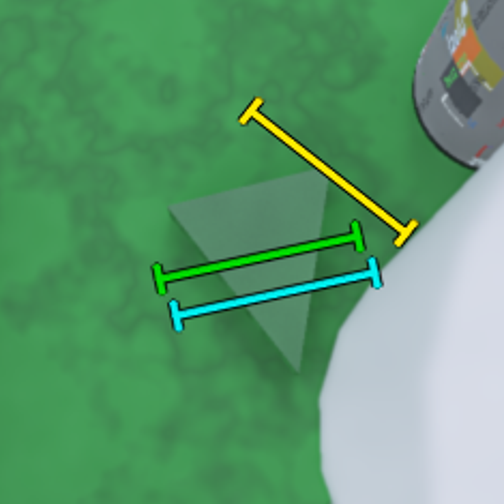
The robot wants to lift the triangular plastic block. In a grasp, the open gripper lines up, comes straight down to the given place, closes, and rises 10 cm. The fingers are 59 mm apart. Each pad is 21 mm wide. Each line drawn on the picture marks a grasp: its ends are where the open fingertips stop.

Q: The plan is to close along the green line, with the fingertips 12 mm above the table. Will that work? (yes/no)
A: yes
